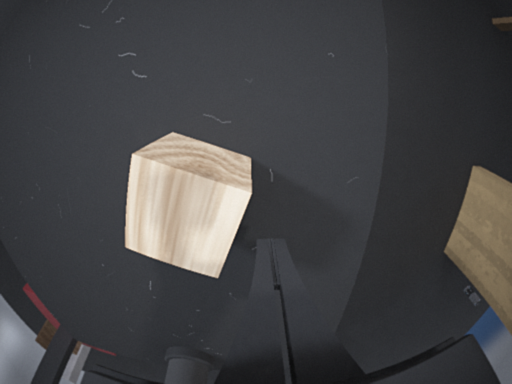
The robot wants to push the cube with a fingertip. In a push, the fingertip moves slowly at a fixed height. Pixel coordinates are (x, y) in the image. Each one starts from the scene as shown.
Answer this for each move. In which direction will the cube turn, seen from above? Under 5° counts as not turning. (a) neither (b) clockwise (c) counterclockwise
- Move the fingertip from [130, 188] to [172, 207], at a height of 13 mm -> c
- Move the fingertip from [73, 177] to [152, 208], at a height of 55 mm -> a
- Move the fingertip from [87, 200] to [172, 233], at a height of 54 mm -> c
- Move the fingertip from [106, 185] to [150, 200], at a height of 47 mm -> a
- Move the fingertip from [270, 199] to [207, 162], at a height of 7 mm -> c
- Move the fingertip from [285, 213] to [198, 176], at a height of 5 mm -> c
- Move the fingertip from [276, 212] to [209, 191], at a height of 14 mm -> a
